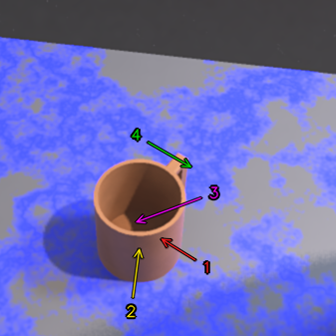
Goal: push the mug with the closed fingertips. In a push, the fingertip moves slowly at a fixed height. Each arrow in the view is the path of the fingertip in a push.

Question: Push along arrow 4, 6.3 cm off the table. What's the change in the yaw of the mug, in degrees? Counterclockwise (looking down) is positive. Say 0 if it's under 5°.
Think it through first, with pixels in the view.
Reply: The push goes from (148, 142) to (190, 166).
In the view, it goes mostly right.
The center of mass is at (143, 221). Projected to the push's height, it's at (143, 204).
The push's line passes above the center of mass.
Pushing right, above the center of mass, turns it clockwise.
Answer: -24
